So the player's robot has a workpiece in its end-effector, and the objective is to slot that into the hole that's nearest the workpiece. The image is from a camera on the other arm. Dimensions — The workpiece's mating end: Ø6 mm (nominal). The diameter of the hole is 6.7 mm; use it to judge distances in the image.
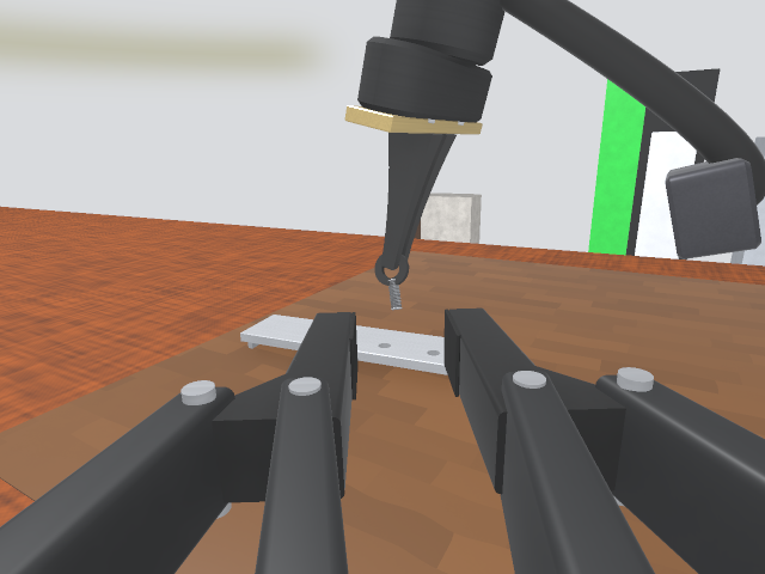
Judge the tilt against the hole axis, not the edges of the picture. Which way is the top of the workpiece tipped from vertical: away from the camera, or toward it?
away
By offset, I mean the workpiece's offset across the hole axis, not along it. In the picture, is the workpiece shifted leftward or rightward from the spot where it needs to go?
It's shifted rightward.
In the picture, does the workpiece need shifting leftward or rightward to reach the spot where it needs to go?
It needs shifting leftward.
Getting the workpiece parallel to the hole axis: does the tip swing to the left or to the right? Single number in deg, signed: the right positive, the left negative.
-6
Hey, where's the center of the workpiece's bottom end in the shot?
[396, 309]
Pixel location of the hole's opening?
[384, 345]
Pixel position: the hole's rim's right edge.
[390, 345]
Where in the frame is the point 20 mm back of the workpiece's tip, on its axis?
[392, 271]
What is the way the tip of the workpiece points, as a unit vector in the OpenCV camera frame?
[0.11, 0.98, -0.15]
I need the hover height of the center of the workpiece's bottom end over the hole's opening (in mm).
21.2 mm
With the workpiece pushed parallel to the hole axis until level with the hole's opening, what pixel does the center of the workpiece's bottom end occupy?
[397, 346]
